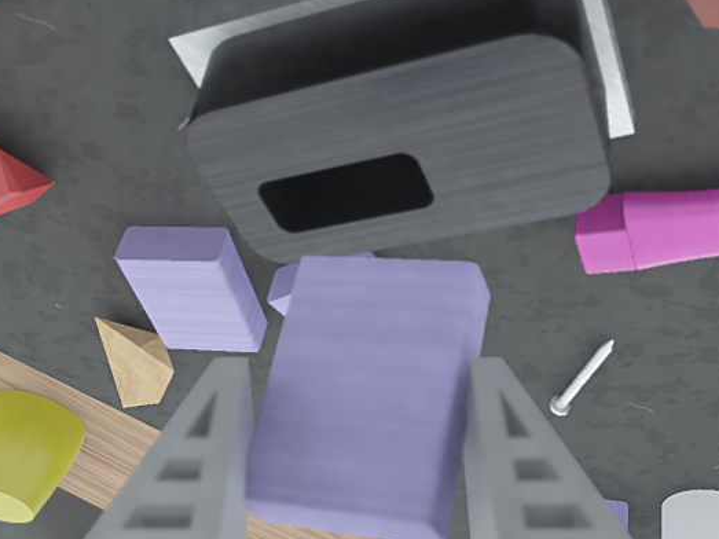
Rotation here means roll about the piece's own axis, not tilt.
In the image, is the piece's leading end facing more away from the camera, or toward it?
Away
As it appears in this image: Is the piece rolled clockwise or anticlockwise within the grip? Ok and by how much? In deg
18° anticlockwise
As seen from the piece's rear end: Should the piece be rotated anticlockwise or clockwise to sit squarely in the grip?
Clockwise
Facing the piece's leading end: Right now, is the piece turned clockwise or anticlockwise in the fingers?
Clockwise
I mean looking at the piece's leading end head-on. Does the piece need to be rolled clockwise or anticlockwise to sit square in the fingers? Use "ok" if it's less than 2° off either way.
Anticlockwise
